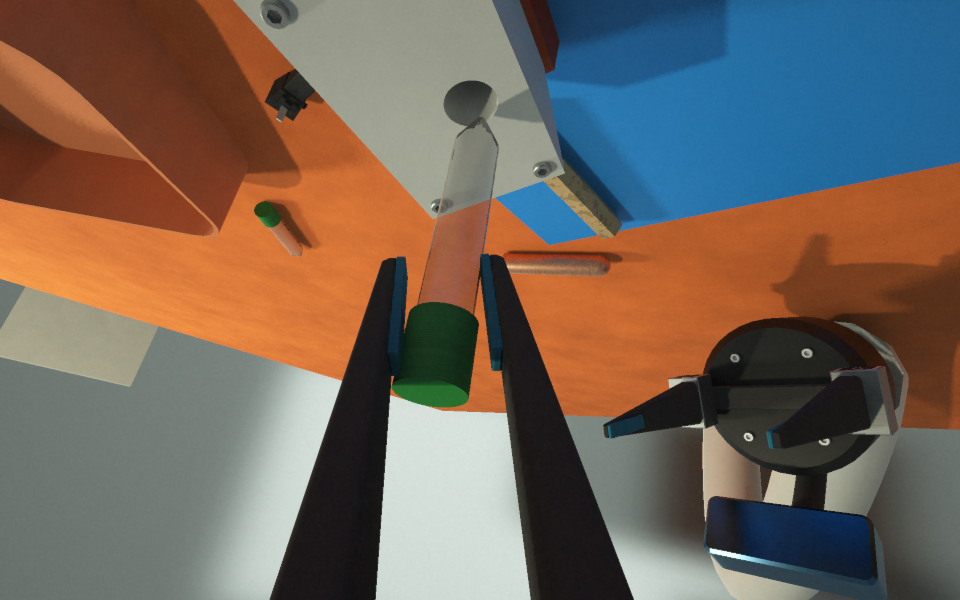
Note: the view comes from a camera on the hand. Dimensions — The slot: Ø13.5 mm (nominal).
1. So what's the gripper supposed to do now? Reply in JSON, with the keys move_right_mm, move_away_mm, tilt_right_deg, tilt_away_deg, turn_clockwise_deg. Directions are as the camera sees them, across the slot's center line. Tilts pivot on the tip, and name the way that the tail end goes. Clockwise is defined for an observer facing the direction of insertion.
{"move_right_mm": -2.1, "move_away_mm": -2.9, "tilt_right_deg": 10, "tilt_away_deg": 5, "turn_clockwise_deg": 0}
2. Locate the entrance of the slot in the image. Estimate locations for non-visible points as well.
[470, 104]
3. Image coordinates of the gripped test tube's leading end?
[480, 121]
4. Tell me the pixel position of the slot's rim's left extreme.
[443, 107]
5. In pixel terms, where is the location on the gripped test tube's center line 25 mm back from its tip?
[467, 193]
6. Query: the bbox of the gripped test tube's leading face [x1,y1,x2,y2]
[475, 116, 486, 126]
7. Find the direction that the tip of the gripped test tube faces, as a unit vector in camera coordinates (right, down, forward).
[0.12, -0.84, 0.53]
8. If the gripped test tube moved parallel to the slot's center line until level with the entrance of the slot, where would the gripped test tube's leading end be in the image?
[480, 113]
